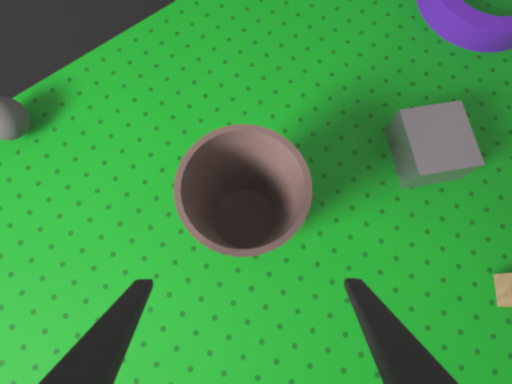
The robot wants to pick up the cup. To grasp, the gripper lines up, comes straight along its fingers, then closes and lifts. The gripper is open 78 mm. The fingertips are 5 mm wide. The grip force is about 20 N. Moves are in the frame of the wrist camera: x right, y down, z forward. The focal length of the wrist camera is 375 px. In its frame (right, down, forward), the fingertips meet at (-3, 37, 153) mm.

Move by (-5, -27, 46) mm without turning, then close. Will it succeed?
Yes
